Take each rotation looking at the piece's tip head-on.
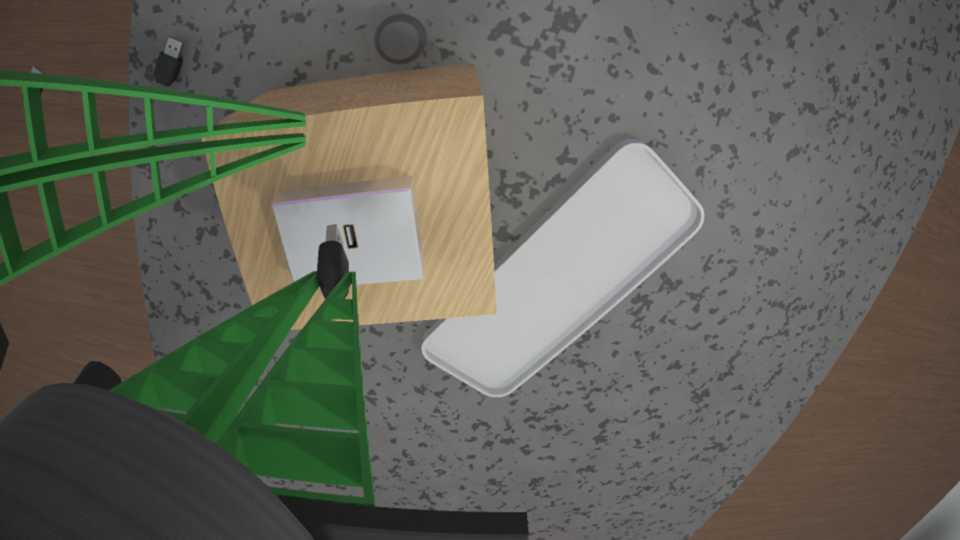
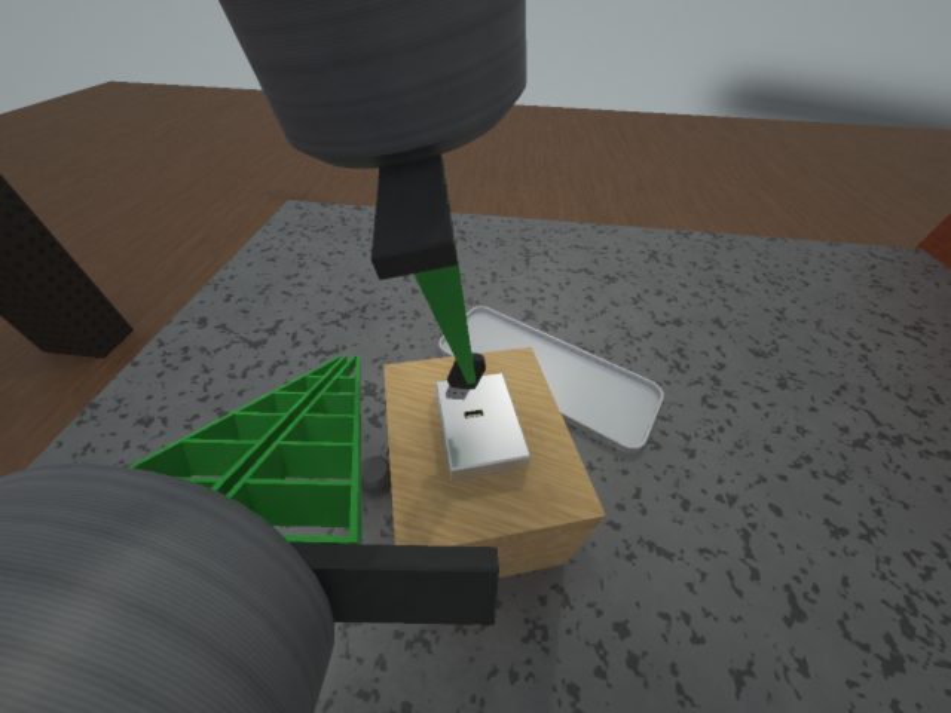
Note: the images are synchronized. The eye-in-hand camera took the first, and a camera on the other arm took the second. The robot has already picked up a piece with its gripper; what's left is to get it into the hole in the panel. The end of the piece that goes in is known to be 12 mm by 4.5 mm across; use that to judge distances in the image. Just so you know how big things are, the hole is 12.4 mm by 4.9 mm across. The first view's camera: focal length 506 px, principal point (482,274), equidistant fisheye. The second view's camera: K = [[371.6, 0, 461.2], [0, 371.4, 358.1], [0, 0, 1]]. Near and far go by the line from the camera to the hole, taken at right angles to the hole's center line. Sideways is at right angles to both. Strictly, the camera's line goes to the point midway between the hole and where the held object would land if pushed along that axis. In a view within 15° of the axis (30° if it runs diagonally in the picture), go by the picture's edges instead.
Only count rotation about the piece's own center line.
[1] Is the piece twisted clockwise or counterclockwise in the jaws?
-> Clockwise
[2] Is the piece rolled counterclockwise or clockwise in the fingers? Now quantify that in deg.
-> 4° clockwise
